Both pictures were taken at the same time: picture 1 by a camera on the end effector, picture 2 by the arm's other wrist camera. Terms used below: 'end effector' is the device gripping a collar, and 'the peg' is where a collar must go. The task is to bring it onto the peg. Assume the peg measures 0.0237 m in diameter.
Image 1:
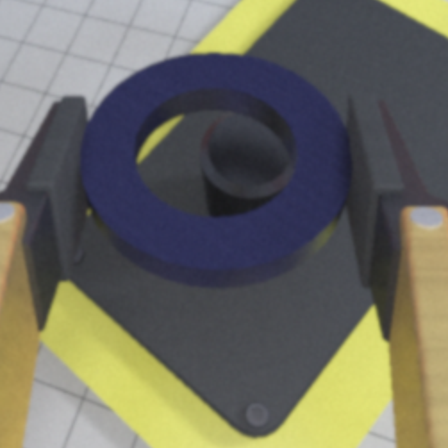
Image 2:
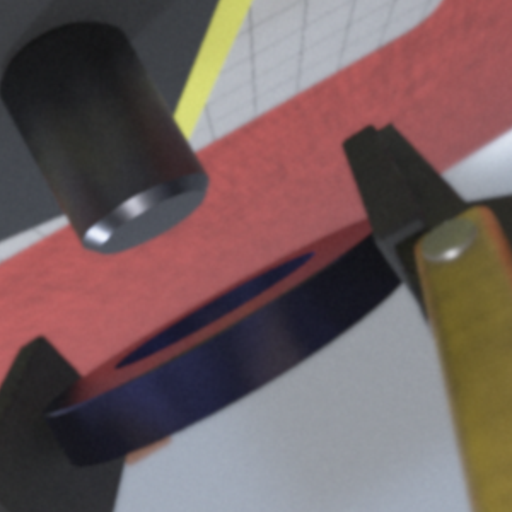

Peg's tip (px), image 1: [250, 147]
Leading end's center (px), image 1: [214, 170]
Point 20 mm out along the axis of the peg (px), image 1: [249, 103]
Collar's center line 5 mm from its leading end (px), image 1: [214, 155]
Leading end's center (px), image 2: [215, 308]
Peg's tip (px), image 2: [153, 223]
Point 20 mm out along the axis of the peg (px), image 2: [213, 329]
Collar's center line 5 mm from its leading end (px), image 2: [233, 339]
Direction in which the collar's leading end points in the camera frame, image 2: [-0.49, -0.87, -0.05]
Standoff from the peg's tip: 19 mm
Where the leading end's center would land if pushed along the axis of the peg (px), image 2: [149, 193]
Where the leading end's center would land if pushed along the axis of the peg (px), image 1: [218, 207]

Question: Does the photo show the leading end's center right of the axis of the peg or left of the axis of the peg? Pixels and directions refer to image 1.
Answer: Left

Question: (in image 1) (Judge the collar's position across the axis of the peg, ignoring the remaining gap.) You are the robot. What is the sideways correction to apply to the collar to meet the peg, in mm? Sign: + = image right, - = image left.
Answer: +8 mm

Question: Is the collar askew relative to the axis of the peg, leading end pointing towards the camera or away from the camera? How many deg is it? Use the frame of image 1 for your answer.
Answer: Towards, 10°

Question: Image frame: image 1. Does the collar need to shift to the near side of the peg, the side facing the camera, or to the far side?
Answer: far

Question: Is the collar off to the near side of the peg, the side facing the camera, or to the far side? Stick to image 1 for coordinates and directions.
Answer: near

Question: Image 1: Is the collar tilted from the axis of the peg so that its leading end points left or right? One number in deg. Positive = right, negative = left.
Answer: -4

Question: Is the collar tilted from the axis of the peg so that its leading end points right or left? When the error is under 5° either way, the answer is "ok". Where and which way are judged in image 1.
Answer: ok
